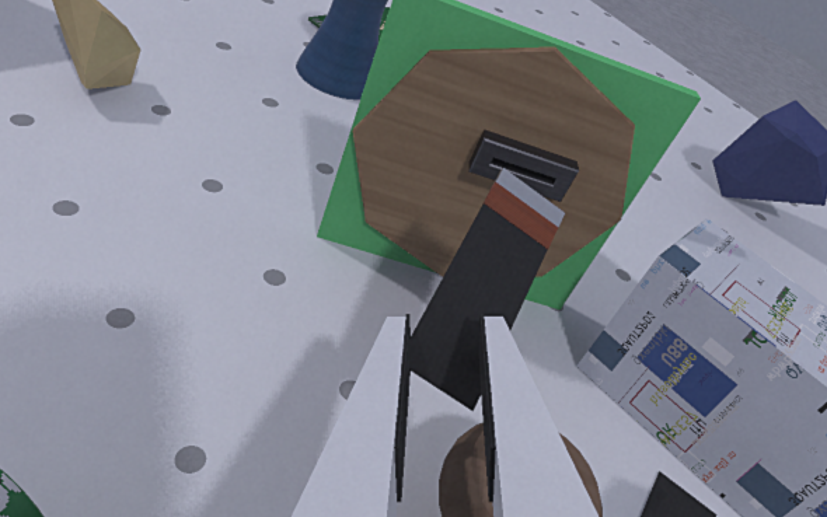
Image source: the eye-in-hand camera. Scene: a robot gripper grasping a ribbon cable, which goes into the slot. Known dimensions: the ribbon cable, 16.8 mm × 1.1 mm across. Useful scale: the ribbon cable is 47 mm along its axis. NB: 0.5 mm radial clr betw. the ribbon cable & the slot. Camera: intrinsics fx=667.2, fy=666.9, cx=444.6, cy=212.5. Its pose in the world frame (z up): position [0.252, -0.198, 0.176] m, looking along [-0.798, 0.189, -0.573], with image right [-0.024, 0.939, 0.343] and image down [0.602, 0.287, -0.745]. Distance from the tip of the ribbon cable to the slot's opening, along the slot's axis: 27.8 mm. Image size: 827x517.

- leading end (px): (533, 191)
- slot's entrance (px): (523, 172)
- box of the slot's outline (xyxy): [490, 158, 556, 185]
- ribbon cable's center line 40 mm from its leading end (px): (453, 351)
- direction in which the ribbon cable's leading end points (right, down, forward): [0.43, -0.75, 0.49]
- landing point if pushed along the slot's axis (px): (525, 127)
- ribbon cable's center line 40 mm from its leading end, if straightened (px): (548, 328)
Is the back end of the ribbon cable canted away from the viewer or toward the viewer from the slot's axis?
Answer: away
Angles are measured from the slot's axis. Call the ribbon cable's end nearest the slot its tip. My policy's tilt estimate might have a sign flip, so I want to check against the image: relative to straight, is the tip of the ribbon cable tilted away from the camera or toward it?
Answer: The tip is tilted toward the camera.
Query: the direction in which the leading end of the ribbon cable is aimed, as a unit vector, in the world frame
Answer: [-0.86, 0.28, 0.43]
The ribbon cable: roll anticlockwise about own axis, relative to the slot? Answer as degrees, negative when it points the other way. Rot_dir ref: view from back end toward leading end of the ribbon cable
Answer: -12
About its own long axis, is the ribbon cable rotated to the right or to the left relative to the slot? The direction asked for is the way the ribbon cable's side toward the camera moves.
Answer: right
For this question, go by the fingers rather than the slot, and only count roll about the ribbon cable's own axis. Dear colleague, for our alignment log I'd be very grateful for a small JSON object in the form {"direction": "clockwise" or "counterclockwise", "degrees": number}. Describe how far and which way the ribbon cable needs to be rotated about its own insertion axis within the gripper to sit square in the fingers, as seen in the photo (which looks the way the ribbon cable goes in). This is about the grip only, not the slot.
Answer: {"direction": "counterclockwise", "degrees": 27}
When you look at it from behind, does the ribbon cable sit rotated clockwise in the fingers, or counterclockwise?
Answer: clockwise
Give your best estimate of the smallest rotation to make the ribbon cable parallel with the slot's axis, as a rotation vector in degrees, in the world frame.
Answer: [0, -26, 16]
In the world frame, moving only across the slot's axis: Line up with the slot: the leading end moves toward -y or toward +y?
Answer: +y
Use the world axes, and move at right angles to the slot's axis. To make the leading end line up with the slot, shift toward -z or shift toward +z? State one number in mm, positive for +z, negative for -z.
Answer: -12
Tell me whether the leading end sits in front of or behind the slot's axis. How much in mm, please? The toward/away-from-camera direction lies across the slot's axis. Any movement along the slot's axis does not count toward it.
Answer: in front, 13 mm
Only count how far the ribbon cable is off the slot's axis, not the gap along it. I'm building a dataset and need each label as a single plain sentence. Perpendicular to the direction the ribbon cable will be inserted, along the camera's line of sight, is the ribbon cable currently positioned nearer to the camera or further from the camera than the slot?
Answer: It is positioned nearer to the camera.
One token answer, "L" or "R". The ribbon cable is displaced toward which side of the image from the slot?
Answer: R
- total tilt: 30°
